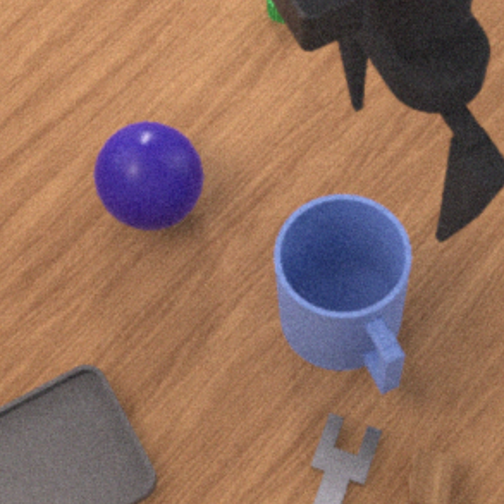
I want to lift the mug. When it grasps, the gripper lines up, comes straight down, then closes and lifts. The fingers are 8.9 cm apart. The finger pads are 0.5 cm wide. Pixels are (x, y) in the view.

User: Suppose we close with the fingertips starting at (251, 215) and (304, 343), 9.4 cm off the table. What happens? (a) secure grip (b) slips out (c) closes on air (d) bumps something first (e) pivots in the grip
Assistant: c
